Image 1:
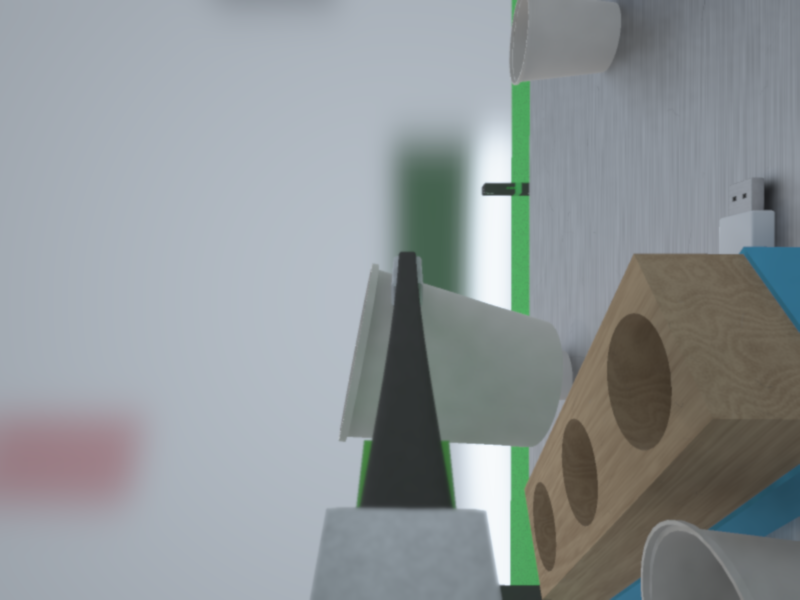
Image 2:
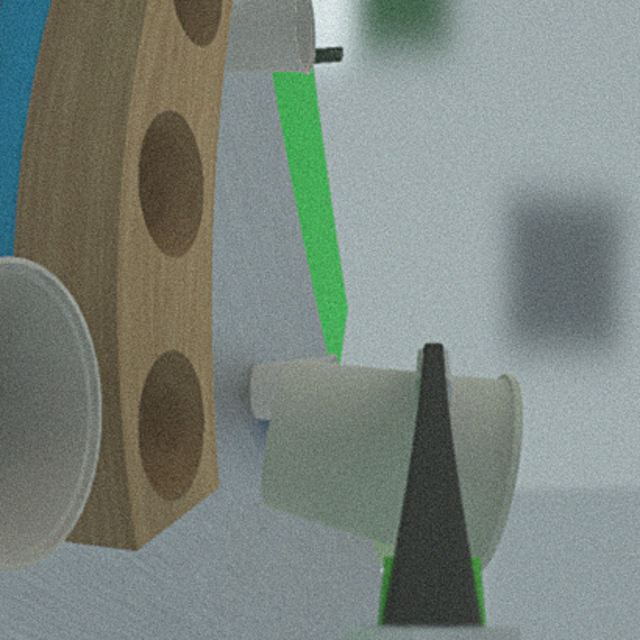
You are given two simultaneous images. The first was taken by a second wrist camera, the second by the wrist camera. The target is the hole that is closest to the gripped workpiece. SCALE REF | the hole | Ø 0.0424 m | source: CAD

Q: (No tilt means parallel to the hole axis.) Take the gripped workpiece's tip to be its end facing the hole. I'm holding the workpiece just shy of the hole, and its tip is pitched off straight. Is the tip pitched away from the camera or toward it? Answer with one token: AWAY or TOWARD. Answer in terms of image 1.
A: AWAY
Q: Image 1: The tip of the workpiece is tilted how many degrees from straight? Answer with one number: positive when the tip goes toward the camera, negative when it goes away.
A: -8°
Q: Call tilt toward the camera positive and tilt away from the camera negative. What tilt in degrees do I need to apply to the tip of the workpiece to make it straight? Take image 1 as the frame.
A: +8°
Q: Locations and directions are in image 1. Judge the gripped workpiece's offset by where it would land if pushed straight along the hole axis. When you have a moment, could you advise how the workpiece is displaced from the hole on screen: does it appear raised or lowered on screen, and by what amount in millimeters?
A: Lowered, 1.0 mm
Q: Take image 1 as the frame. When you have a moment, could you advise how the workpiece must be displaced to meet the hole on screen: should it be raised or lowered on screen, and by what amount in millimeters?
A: Raised, 1.0 mm
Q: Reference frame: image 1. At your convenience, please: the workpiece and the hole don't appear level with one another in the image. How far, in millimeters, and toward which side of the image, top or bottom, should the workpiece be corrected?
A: Toward the top, 1.0 mm
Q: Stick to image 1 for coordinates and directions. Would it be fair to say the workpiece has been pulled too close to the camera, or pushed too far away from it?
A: pulled
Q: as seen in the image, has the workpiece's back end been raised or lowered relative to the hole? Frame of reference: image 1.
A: it's been raised.
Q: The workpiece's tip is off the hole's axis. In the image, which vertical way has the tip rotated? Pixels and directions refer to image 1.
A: Down
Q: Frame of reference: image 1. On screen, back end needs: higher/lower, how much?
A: Lower, 10°
